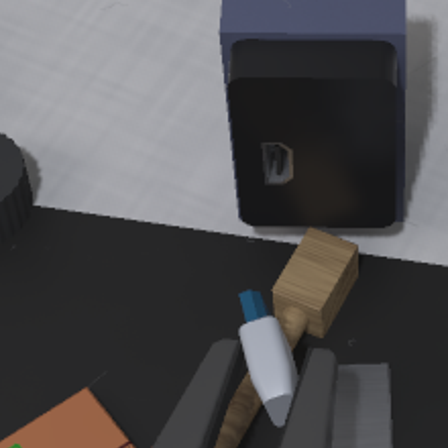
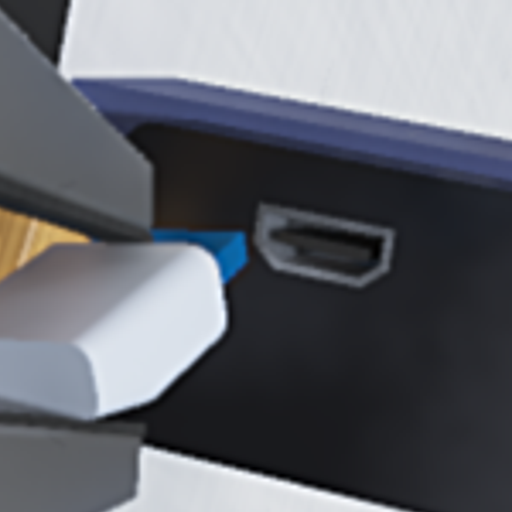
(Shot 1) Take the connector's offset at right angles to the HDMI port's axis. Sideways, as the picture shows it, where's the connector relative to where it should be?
Too far left
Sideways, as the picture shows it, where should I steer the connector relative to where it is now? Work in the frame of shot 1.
Further right
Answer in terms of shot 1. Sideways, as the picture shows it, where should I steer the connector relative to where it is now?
Further right
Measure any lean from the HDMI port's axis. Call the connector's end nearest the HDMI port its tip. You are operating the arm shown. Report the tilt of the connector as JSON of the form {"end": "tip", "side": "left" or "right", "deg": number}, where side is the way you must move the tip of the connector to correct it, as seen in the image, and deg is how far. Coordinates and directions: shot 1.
{"end": "tip", "side": "right", "deg": 16}
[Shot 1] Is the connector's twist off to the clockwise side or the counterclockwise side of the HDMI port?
counterclockwise
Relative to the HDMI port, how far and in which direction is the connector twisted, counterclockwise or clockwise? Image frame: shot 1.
It's twisted 11° counterclockwise.
